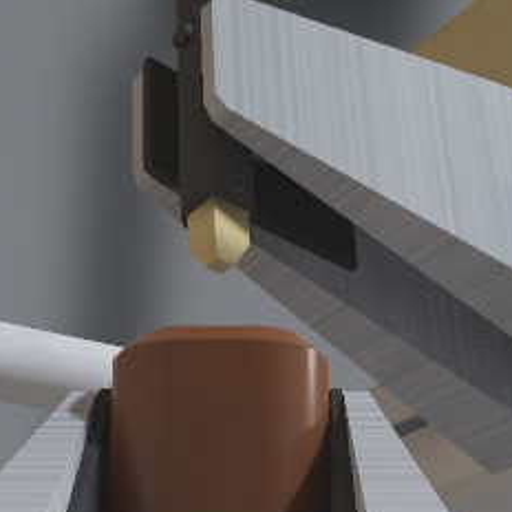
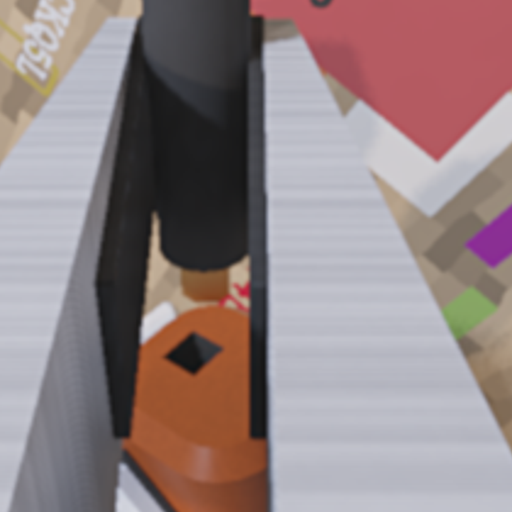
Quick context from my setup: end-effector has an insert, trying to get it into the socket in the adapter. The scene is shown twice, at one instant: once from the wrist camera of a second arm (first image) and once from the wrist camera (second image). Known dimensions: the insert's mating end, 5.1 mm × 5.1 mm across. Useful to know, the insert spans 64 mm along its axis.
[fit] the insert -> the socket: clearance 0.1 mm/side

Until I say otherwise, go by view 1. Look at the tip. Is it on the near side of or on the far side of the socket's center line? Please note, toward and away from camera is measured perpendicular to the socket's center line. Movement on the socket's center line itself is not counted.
Far side
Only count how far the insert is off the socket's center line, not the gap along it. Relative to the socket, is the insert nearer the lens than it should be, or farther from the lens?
Farther
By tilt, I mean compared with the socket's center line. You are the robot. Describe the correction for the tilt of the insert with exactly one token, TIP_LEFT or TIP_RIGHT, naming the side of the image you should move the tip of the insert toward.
TIP_LEFT
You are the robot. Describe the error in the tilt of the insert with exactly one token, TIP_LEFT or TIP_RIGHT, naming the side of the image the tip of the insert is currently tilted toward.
TIP_RIGHT
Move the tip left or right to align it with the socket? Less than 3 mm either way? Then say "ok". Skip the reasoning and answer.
ok
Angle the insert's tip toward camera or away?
away
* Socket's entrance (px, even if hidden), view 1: [213, 347]
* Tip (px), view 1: [219, 266]
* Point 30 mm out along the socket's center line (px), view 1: [217, 100]
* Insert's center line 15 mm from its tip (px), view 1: [215, 161]
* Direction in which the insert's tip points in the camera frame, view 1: [0.05, 0.93, -0.37]
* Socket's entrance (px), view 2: [193, 352]
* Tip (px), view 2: [207, 295]
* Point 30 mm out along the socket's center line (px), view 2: [144, 143]
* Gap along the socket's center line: 11.9 mm
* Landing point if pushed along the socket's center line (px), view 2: [223, 372]
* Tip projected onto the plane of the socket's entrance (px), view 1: [218, 364]
